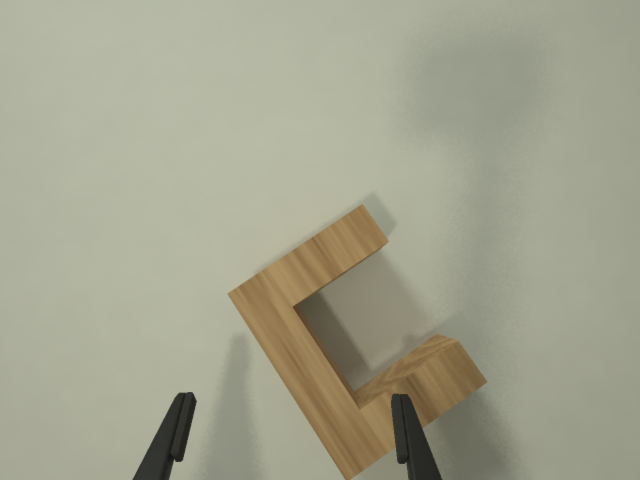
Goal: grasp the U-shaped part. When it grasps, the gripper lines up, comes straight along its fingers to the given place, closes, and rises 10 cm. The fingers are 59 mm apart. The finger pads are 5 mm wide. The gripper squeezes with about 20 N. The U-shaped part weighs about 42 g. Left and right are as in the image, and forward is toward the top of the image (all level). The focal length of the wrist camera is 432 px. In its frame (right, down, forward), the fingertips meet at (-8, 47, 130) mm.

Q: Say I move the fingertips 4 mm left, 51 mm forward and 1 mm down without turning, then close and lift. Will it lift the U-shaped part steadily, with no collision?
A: No.
